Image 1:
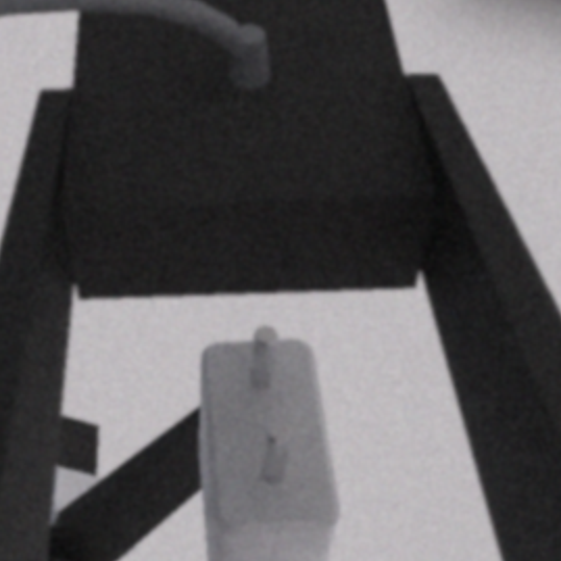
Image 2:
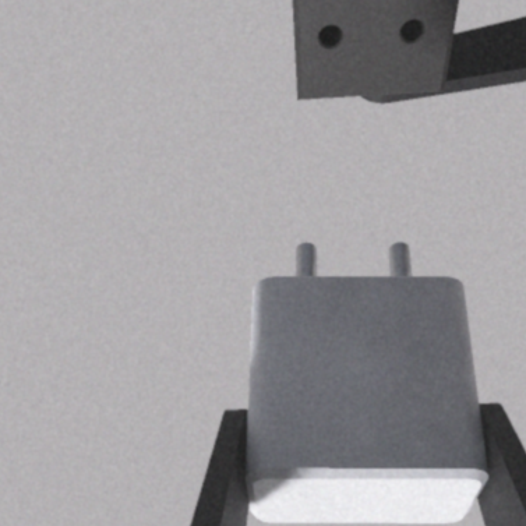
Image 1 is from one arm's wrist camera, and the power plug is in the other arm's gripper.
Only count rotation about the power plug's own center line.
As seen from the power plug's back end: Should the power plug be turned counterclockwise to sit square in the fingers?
yes

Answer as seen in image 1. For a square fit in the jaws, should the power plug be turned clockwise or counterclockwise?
clockwise

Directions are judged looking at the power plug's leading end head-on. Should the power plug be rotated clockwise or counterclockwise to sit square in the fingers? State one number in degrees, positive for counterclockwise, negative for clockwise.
-3

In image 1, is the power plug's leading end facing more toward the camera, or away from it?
toward
